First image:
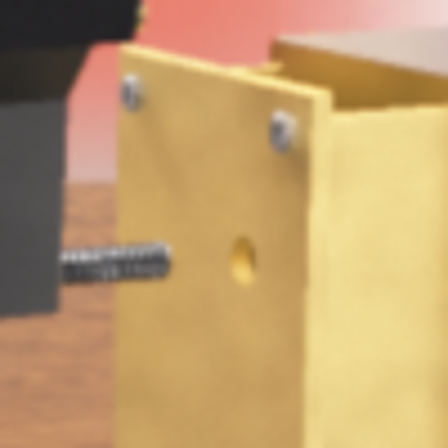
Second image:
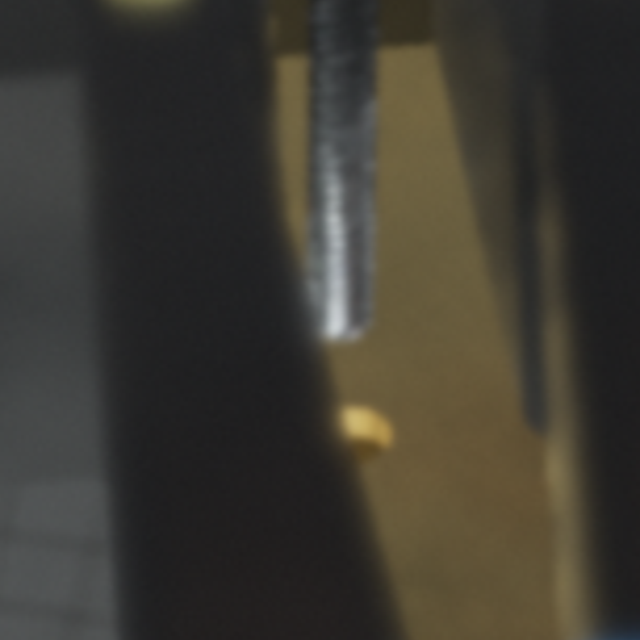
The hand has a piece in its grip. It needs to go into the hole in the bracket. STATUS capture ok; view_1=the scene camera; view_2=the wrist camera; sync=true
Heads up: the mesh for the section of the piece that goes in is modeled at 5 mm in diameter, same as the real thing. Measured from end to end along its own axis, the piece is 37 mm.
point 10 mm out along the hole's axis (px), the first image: [173, 266]
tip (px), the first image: [164, 260]
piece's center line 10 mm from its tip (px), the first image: [89, 266]
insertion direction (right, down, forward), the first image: [0.95, -0.09, 0.31]
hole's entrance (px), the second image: [349, 436]
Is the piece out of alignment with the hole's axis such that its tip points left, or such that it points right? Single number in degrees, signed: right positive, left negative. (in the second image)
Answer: -5
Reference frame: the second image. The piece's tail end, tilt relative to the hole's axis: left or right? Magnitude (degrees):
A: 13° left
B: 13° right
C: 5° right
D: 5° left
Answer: C
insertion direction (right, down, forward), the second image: [0.08, 0.92, 0.39]
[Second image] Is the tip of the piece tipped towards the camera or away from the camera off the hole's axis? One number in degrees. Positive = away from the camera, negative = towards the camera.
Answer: 0
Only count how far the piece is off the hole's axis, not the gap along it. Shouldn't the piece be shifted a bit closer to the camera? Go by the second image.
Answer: No
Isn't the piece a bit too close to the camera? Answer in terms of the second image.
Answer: Yes
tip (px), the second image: [339, 321]
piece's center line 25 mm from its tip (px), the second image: [343, 18]
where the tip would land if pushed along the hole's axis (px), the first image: [243, 253]
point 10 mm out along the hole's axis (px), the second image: [340, 328]
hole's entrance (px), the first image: [243, 260]
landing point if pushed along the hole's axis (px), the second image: [349, 444]
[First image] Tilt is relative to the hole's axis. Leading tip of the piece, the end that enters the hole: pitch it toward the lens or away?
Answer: Away
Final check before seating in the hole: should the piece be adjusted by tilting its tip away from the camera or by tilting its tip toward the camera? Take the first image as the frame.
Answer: It should be adjusted by tilting its tip 5° away from the camera.
